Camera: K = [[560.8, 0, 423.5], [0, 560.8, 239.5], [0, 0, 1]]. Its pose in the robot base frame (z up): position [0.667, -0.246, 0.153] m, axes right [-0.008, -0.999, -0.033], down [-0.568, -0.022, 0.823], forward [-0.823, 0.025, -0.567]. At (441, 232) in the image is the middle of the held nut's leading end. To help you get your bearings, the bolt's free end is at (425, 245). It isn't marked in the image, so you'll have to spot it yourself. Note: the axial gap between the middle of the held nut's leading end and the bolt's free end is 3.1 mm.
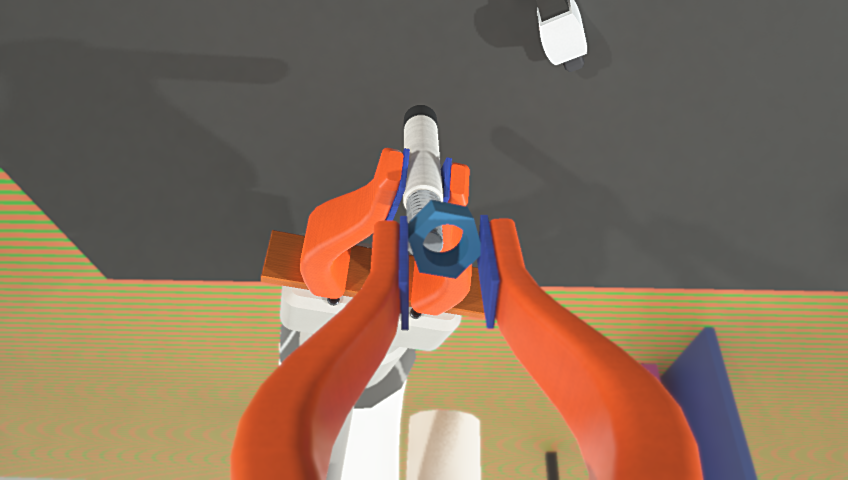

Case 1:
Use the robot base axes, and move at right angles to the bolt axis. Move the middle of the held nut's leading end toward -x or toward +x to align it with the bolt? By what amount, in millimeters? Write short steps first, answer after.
Move to the right ≈ -4.3 mm, along [0.04, -1.00, -0.07]
Move further from the camera ≈ 6.6 mm, along [-0.96, -0.05, 0.26]
x: -4.3 × 0.04 + 6.6 × -0.96 = -6.5 mm
Answer: -x, 6.5 mm
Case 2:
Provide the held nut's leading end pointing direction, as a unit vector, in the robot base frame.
[-0.52, 0.14, -0.84]
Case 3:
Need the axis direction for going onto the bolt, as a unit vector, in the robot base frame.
[-0.27, 0.06, -0.96]
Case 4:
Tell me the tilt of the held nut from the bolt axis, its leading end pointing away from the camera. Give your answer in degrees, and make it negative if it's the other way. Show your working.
If it were straight, the held nut would be seen about 39° from end-on
It's seen about 24° from end-on
Its back end leans 39 - 24 = 15° nearer to the camera, so its leading end points further from the camera
Answer: 15
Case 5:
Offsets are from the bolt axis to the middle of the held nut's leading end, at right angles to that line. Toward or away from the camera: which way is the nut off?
Toward the camera
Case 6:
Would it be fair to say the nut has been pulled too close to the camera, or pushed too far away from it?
pulled
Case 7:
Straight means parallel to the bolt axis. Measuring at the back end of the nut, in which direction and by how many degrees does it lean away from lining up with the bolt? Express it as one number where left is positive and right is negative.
-6°
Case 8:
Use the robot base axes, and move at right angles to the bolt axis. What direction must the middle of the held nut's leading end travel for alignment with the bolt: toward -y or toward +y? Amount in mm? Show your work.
Move to the right ≈ -4.3 mm, along [0.04, -1.00, -0.07]
Move further from the camera ≈ 6.6 mm, along [-0.96, -0.05, 0.26]
y: -4.3 × -1.0 + 6.6 × -0.05 = 4.0 mm
Answer: +y, 4.0 mm
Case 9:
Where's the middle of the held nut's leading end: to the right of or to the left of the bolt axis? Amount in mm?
Right, 4.3 mm
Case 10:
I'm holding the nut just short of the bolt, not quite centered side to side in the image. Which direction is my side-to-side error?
Rightward.
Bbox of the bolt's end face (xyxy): [406, 231, 443, 258]
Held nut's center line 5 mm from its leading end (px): (443, 240)
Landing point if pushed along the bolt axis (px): (440, 224)
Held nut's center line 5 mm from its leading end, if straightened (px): (442, 245)
